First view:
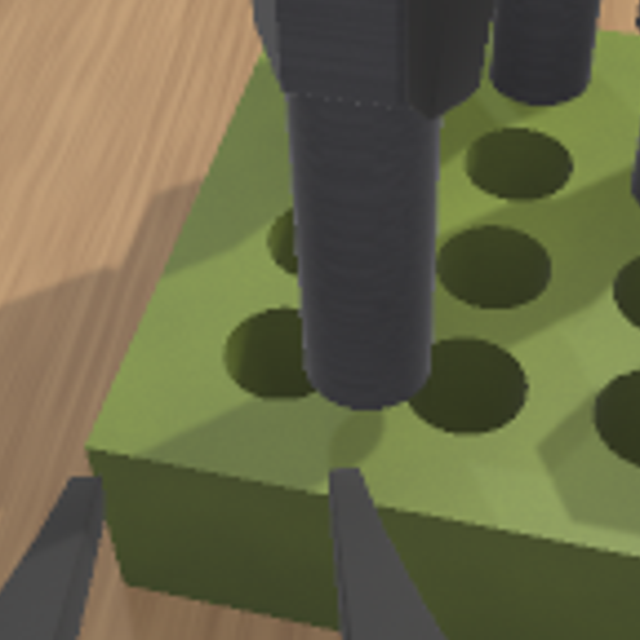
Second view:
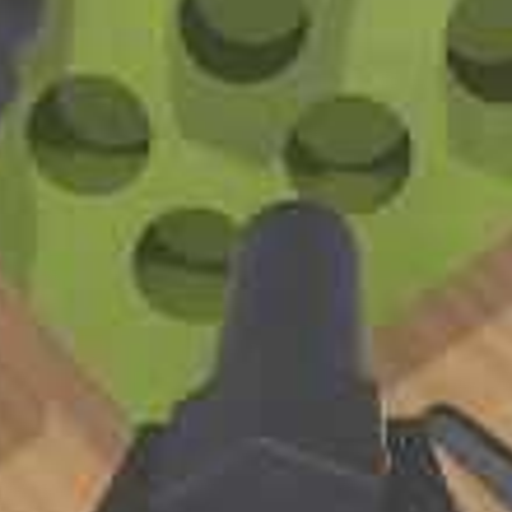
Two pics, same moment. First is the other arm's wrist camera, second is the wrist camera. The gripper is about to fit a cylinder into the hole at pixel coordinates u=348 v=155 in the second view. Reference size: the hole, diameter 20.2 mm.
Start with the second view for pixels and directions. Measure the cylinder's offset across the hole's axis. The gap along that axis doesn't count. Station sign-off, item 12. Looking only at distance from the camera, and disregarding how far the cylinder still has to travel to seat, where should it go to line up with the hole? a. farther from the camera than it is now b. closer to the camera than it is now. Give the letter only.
b

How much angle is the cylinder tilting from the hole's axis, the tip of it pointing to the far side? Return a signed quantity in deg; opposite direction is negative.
0

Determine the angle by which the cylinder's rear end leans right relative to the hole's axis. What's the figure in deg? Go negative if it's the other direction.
0
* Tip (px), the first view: (367, 360)
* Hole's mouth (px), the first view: (465, 384)
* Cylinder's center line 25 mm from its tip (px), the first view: (366, 251)
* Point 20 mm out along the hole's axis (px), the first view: (471, 304)
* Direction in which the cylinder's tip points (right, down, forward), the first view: [0.05, 0.65, 0.75]
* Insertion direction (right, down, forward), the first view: [0.05, 0.65, 0.75]
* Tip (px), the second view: (296, 260)
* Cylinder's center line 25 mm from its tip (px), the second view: (291, 322)
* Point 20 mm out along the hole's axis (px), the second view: (348, 195)
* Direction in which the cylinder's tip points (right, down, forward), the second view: [-0.02, -0.33, 0.94]
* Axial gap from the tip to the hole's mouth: 10.0 mm
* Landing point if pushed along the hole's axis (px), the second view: (297, 239)
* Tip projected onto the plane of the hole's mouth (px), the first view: (368, 398)
